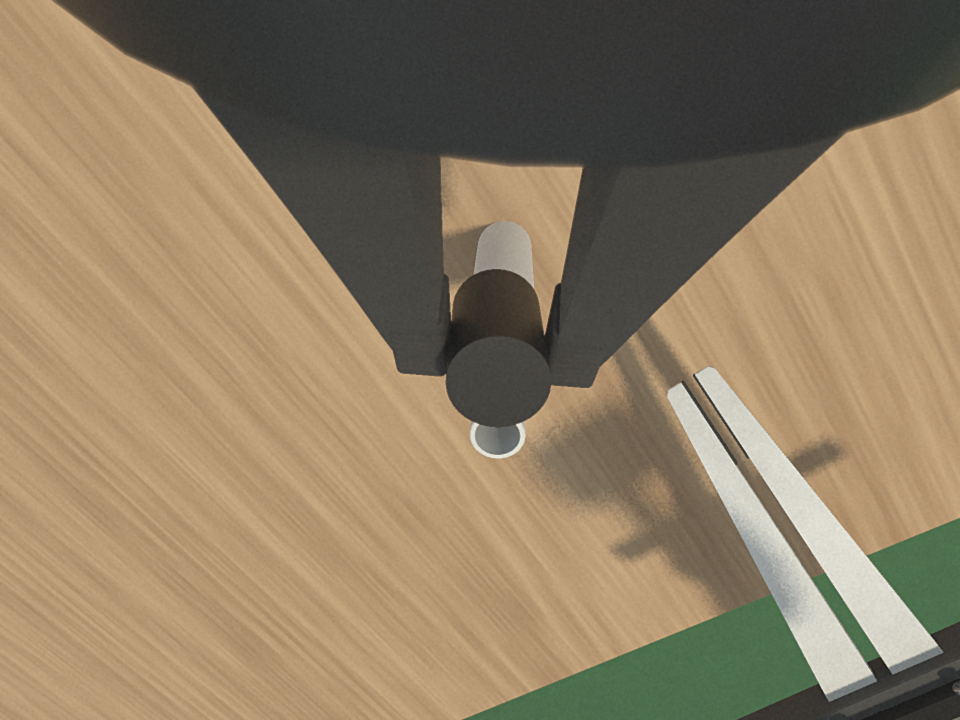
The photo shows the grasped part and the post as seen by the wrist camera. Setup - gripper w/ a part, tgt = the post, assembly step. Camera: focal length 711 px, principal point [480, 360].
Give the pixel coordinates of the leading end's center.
[495, 309]

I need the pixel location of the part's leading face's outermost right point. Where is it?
[539, 310]

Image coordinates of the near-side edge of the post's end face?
[498, 412]

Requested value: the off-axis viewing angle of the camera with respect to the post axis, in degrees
34°

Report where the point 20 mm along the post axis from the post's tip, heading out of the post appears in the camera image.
[495, 493]

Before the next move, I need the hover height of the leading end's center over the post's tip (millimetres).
0.5 mm

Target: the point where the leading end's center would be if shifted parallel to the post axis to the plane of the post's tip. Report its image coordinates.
[495, 308]

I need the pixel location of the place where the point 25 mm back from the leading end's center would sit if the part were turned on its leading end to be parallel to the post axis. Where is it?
[492, 368]

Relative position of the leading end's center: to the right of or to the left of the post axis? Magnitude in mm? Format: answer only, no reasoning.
left, 1.5 mm

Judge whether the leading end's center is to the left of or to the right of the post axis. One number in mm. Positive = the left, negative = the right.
+1.5

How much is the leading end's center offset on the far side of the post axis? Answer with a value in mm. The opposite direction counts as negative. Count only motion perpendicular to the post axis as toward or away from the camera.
-30.1

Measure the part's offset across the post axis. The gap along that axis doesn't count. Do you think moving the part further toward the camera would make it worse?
Yes

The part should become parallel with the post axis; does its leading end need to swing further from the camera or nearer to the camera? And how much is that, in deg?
further, 1°
